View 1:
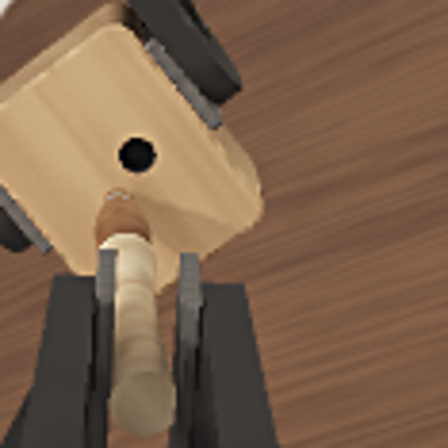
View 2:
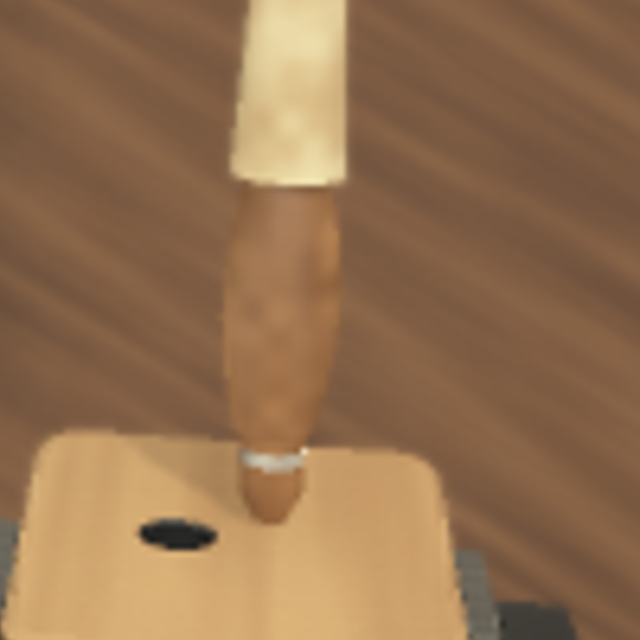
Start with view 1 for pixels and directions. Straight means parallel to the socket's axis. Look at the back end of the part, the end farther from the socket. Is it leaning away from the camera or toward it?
Away

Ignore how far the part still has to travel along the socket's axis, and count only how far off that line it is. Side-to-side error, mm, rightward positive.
-2.4 mm

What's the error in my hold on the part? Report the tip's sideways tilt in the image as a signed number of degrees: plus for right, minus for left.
-4°

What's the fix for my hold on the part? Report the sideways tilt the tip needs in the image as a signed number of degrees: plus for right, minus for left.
4°

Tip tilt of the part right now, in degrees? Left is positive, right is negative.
+4°

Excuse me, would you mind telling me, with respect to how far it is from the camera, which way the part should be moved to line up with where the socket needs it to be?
Nearer the camera

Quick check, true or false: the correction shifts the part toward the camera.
True

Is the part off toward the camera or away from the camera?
away from the camera
